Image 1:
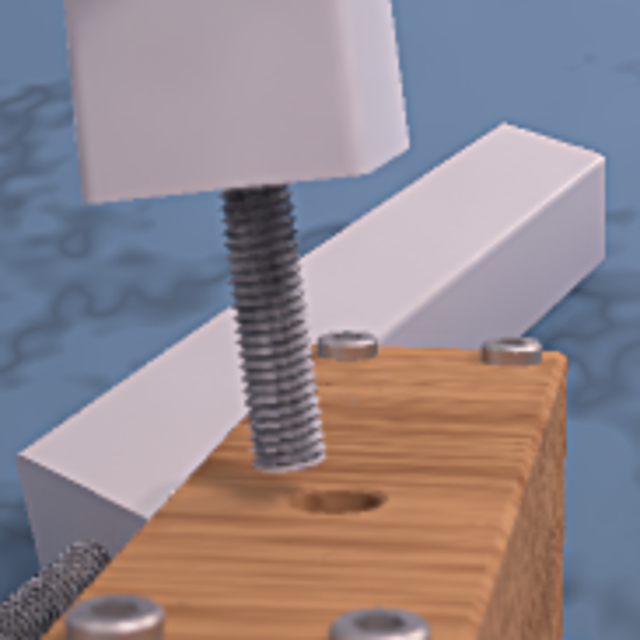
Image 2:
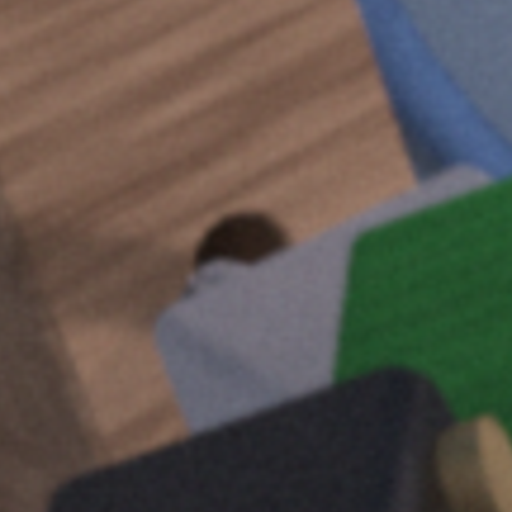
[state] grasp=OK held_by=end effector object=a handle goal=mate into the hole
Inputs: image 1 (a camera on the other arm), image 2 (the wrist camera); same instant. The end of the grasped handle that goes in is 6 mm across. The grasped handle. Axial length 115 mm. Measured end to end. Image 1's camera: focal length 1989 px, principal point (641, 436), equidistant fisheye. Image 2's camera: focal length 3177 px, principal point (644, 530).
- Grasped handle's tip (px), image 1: (290, 463)
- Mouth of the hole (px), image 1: (336, 499)
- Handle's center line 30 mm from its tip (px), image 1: (242, 84)
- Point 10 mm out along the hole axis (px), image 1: (334, 376)
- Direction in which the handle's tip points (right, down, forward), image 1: [0.09, 0.97, 0.23]
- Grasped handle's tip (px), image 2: (220, 304)
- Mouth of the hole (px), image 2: (244, 269)
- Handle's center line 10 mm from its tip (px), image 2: (282, 344)
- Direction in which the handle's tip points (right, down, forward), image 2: [-0.49, -0.30, 0.82]
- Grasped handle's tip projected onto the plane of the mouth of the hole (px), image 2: (198, 296)
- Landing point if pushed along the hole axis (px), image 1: (290, 497)
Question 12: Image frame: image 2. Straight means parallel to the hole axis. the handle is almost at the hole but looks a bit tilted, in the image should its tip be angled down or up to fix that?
its tip should be angled down.
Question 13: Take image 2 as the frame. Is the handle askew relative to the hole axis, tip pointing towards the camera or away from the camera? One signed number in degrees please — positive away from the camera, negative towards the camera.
+5
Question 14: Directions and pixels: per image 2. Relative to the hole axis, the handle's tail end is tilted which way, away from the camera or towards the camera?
Towards
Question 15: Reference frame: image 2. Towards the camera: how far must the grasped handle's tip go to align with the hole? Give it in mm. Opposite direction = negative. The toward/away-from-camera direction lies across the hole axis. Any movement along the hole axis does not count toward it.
-2.4
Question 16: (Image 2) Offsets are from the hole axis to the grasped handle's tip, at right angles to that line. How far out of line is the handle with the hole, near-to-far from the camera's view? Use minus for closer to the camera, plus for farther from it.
-2.4 mm
